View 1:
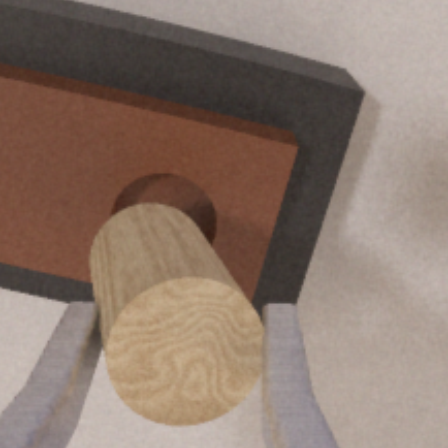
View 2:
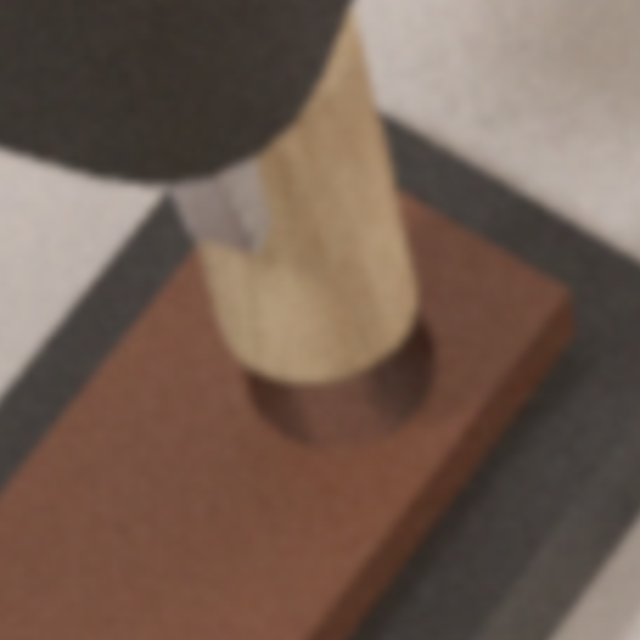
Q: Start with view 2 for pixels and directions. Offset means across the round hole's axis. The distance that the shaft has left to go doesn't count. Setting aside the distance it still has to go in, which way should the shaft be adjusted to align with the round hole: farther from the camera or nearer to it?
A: Farther

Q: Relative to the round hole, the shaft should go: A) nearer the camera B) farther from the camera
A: B

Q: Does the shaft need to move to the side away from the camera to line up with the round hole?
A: Yes

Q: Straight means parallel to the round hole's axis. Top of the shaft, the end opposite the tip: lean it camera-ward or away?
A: Camera-ward

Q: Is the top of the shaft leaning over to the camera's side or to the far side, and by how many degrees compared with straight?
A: To the far side, 13.0 degrees.

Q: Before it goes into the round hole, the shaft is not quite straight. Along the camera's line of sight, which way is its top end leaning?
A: Away from the camera

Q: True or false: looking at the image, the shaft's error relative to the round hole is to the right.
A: False

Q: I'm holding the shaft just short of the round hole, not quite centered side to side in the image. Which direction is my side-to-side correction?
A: Rightward.

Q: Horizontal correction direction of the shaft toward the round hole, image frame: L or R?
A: R
